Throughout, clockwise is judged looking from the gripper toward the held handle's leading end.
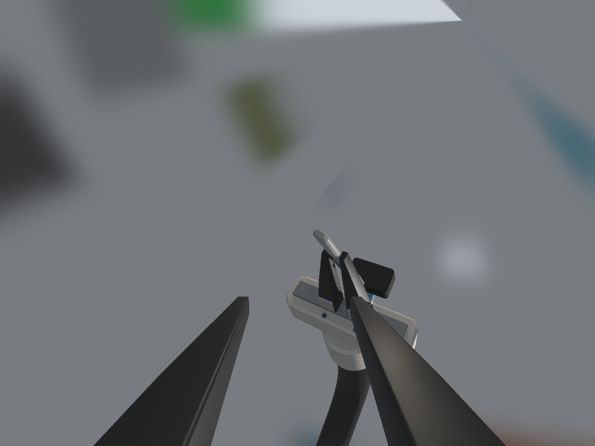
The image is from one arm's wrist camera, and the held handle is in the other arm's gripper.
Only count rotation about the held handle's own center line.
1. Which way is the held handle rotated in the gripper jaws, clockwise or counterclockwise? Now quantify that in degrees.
15° counterclockwise
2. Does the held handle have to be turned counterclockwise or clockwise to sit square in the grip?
Clockwise
